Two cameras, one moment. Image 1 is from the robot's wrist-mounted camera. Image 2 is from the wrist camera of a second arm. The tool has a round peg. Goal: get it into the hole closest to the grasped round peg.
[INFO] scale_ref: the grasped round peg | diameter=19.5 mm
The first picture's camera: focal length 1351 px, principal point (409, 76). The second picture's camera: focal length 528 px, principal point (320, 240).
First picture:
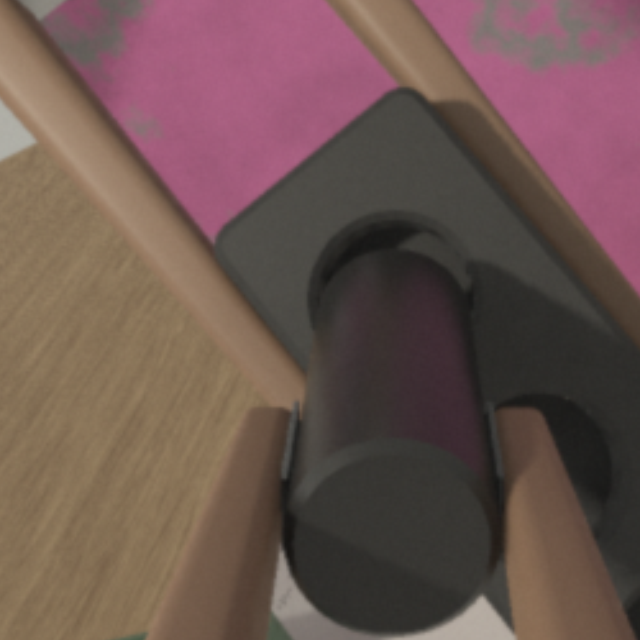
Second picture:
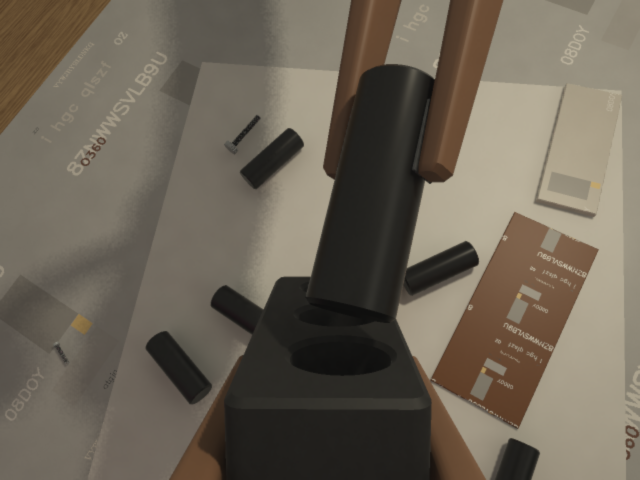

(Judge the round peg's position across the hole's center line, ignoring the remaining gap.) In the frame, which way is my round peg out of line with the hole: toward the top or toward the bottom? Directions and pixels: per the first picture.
bottom
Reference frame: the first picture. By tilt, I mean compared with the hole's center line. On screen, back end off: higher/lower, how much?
Lower, 23°
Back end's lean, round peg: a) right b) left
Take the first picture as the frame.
a
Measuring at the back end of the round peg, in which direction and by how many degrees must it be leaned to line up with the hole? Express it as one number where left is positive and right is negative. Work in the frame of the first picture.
+2°
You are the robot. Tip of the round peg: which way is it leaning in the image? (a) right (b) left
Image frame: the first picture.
b
